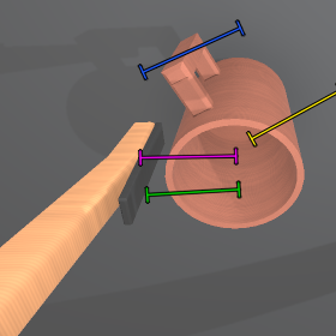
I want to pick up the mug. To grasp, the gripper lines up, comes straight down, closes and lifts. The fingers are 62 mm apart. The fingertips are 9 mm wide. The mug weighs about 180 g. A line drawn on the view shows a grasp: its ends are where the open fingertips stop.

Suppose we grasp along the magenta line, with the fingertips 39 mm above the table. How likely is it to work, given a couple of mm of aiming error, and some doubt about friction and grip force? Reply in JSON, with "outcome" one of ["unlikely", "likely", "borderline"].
{"outcome": "likely"}
